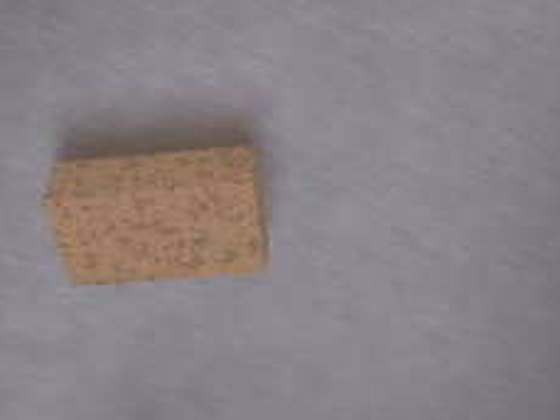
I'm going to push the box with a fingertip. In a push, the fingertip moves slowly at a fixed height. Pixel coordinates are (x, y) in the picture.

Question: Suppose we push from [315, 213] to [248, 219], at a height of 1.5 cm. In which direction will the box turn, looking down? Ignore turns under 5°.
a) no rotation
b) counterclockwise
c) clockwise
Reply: a

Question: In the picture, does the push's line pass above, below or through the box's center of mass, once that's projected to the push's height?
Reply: Through it

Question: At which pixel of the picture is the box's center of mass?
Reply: [161, 217]

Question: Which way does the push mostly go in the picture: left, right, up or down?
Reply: left
